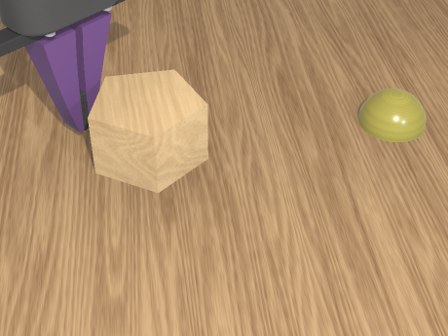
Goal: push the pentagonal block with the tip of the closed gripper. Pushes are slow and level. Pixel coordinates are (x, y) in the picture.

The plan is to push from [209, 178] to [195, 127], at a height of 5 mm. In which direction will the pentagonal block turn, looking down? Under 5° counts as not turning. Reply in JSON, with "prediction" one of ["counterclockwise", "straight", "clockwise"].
{"prediction": "counterclockwise"}
